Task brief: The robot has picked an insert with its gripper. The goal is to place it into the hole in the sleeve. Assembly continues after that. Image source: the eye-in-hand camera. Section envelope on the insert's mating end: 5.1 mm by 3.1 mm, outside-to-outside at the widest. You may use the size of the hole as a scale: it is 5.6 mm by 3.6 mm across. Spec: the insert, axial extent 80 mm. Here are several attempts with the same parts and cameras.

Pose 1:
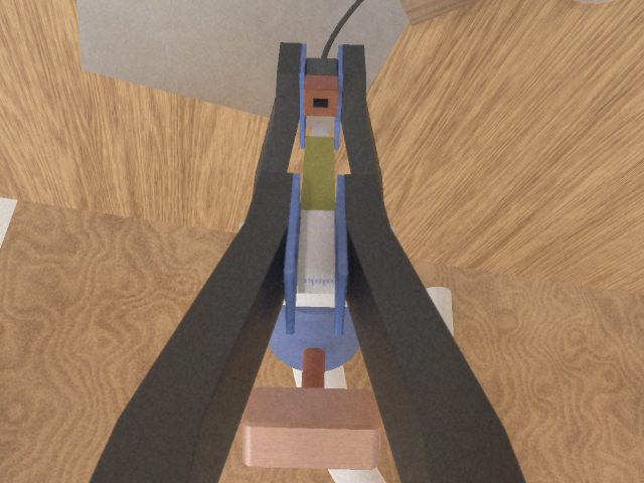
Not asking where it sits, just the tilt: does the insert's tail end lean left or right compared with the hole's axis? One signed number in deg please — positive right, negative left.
0.0
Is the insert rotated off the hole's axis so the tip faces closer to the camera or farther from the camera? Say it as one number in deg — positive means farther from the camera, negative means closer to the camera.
0.0

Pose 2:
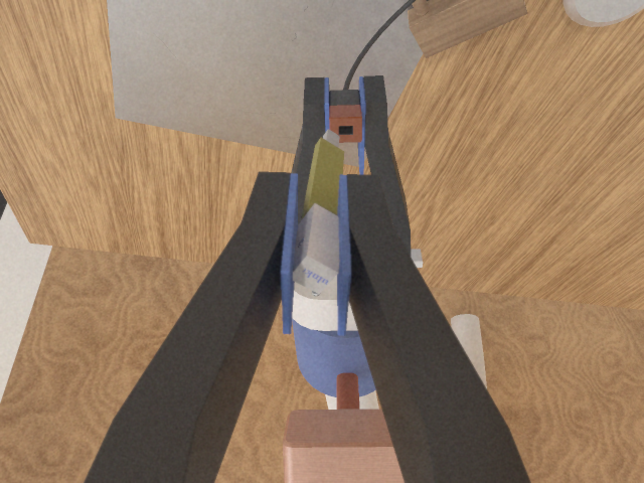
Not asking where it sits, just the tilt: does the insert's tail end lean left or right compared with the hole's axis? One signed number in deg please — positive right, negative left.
-3.4
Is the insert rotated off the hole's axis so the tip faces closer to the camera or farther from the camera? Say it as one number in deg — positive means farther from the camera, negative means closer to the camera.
0.0

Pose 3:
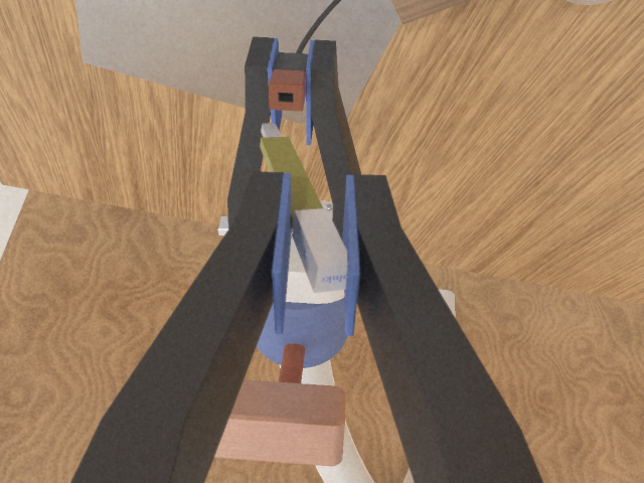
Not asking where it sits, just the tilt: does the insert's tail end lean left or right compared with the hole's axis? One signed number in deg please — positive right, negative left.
19.2

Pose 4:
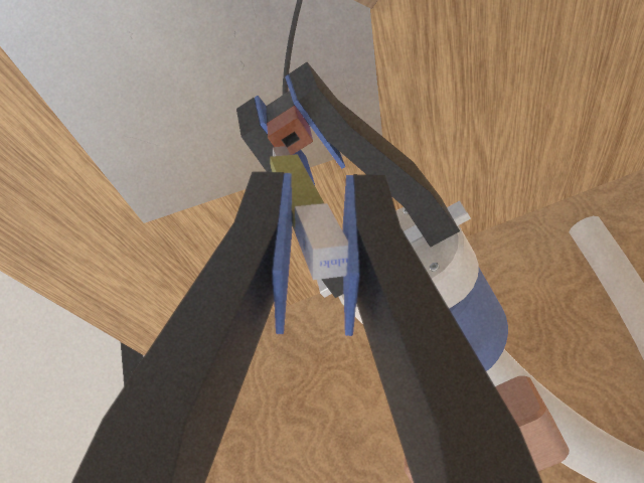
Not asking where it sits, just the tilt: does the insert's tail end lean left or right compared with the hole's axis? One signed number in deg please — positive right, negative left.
7.3
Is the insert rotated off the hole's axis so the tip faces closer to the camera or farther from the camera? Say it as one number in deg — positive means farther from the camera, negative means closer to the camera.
4.7

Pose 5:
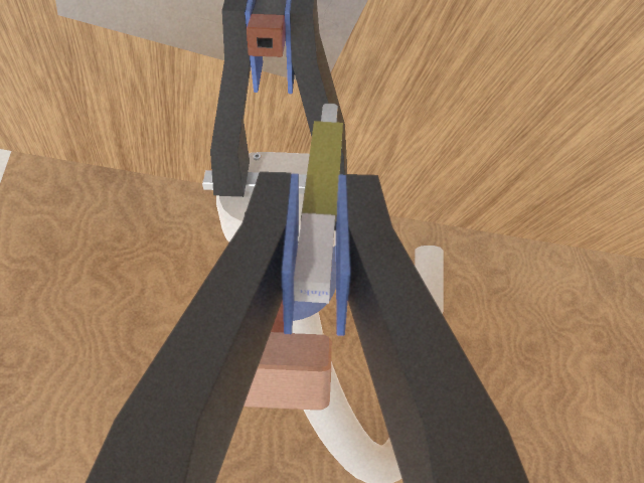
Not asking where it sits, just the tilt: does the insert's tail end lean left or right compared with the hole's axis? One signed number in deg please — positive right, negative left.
-1.0
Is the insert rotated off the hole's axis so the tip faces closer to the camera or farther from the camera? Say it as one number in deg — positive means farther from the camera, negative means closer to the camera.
-5.0

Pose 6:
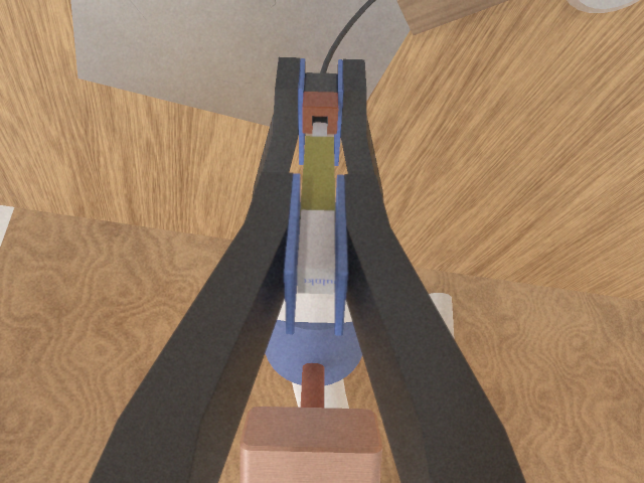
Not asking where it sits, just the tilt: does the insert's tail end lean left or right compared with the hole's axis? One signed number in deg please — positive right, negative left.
0.0
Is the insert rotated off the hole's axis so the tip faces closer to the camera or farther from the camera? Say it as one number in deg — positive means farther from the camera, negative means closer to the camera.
0.0

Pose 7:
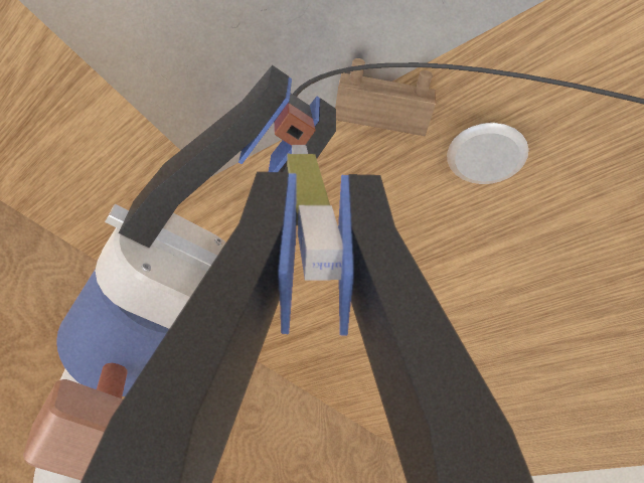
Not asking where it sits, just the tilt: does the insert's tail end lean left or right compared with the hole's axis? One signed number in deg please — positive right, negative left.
1.5
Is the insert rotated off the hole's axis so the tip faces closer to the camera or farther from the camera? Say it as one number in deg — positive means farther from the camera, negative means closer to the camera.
1.5

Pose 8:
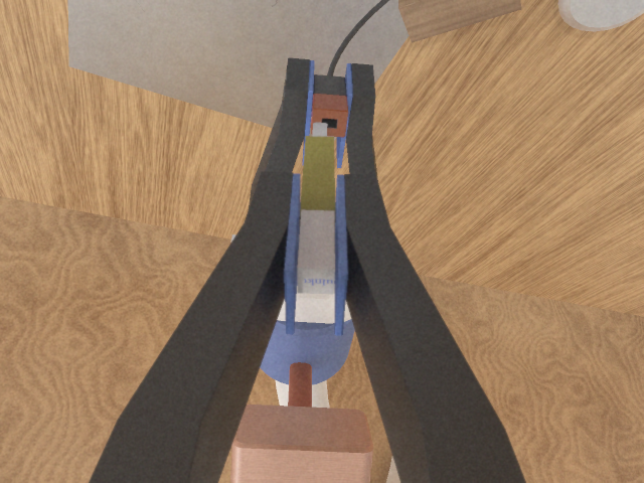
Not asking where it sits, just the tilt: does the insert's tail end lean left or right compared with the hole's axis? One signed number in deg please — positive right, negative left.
-0.8
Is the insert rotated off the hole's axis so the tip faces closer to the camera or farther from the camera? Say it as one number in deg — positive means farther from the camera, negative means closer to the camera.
0.0
